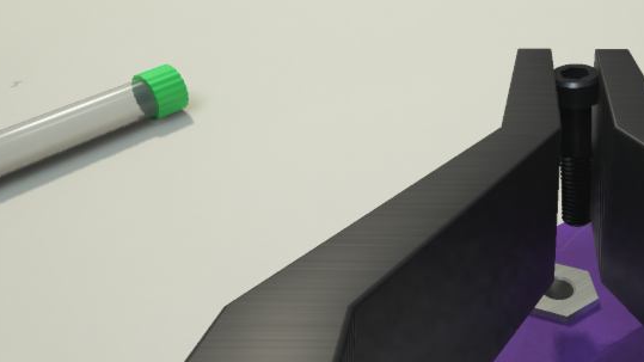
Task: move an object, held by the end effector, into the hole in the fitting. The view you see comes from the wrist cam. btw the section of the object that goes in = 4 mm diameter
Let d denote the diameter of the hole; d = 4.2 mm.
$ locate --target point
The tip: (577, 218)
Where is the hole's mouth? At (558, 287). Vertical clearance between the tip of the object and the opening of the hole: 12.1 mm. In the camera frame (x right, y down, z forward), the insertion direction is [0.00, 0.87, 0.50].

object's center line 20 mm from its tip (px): (574, 73)
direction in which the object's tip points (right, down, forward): [0.06, 0.88, 0.47]
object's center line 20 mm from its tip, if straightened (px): (586, 75)
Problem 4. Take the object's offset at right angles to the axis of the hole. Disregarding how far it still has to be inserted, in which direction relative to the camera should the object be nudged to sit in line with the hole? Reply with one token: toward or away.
away
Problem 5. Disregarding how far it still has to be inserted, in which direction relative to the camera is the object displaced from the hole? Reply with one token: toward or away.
toward
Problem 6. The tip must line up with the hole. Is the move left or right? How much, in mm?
left, 2.0 mm
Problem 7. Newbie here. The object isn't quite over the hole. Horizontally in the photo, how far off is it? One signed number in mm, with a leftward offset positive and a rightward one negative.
-2.0 mm
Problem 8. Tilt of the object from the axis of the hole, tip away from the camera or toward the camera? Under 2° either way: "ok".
ok
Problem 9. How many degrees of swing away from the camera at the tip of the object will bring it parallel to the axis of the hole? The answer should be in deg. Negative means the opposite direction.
1
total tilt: 4°
